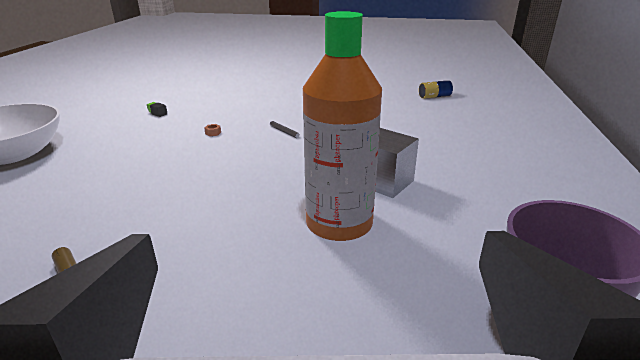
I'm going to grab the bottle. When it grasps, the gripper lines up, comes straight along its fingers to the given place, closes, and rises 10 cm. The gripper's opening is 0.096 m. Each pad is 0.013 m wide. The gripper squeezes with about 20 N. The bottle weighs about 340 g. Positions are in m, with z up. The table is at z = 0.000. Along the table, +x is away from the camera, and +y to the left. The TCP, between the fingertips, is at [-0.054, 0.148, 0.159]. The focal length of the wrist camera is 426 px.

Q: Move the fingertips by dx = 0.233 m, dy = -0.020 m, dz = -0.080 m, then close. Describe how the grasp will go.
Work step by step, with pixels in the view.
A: Open fingertips: [287, 148] and [398, 147]
Their height above the table: 0.079 m
Way in: clear.
The fingers overlap it by 0.027 m from their tips.
Width at the pads: 0.062 m
Once gripped, the pads press on it about 10° from head-on.
Weight: about 340 g
Center of mass: [340, 148]
The pads can hold that.
Answer: It's held firmly, and lifts cleanly.
